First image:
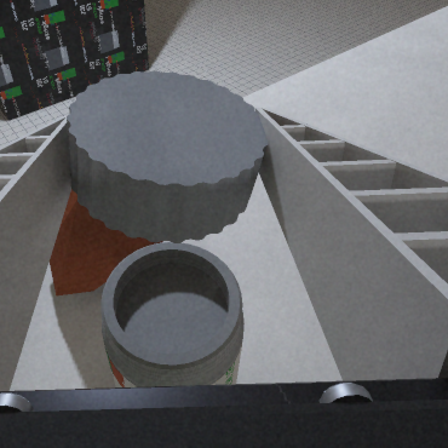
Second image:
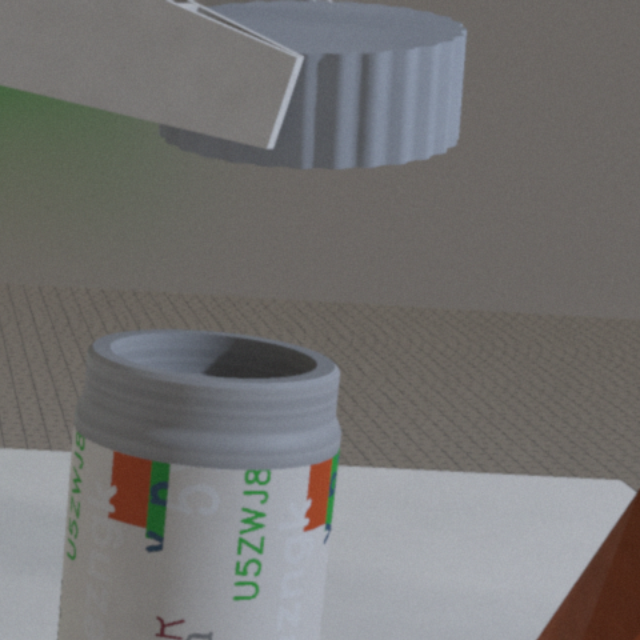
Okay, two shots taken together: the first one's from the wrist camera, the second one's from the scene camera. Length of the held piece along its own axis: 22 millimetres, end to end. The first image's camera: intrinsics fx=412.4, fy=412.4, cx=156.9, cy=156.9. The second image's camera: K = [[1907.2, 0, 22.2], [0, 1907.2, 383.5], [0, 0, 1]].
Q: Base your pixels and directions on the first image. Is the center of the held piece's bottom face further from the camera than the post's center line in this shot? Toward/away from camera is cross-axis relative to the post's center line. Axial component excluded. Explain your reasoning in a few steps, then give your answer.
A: The first image: lower end at (161, 172), post at (170, 295)
The second image: lower end at (306, 132), post at (213, 354)
Let g be the gap along the axis, d the offset away from the first image's camera, and s the offset to the right in the first image
s ≈ -0.7 mm
In the first image it looks 39.3 mm out along the axis: 0.54 g + 0.84 d = 39.3
In the second image it looks 46.6 mm out along the axis: 0.98 g - 0.08 d - 0.19 s = 46.6
Solving: g = 48.7 mm, d = 15.5 mm
Final answer: Yes
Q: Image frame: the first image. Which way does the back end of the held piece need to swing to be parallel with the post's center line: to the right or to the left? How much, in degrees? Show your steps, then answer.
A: Lower end at (161, 172)
20 mm back along its center line: (168, 122)
If it were straight, that would be at (158, 122)
The difference has a component of 10.0 px to the right
At about 3.28 px/mm, that's 10.0 / 3.28 = 3.0 mm
Its back end leans asin(3.0 / 20) = 9° that way, so its lower end points to the left
Final answer: Left, 9°
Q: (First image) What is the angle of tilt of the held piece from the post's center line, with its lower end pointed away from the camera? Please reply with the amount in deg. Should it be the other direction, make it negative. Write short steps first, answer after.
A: If it were straight, the held piece would be seen about 49° from end-on
It's seen about 49° from end-on
Its back end leans 49 - 49 = 0°
Final answer: 0
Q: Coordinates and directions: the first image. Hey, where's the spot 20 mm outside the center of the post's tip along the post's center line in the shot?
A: (169, 263)
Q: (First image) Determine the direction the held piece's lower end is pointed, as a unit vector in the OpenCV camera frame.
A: [-0.10, 0.78, 0.62]
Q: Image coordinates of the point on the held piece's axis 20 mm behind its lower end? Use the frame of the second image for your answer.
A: (311, 34)
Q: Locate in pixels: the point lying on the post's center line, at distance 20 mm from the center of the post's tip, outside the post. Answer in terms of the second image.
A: (221, 261)
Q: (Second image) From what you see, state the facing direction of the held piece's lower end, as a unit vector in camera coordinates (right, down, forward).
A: [0.01, 0.94, 0.35]
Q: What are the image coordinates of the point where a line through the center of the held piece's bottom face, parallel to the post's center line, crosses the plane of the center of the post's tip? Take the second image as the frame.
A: (283, 366)
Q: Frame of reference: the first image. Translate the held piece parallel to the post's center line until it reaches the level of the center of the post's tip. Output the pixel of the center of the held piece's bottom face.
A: (167, 262)
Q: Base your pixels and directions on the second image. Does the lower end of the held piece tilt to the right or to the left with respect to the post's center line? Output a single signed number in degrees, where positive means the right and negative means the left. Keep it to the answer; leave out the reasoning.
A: 3
